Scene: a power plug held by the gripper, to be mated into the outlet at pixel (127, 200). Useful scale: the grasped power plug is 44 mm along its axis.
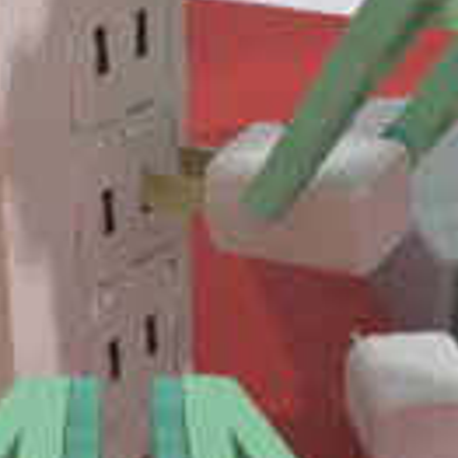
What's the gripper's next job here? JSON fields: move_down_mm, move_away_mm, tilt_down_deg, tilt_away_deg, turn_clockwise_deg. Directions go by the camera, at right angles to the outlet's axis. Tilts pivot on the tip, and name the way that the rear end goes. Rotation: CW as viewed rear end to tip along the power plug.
{"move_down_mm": 5.9, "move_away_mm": -8.2, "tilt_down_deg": 0, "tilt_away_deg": 0, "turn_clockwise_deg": 6}

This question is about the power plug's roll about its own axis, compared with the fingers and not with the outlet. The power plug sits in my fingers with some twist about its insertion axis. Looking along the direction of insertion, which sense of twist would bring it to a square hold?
Clockwise

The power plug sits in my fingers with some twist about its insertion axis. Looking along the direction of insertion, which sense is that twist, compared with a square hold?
Counterclockwise

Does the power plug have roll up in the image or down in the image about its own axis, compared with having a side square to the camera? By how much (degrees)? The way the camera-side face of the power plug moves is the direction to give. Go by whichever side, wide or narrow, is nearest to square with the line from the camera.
27.7 degrees down
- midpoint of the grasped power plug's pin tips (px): [161, 173]
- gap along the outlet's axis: 1.2 mm
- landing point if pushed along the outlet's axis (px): [156, 172]
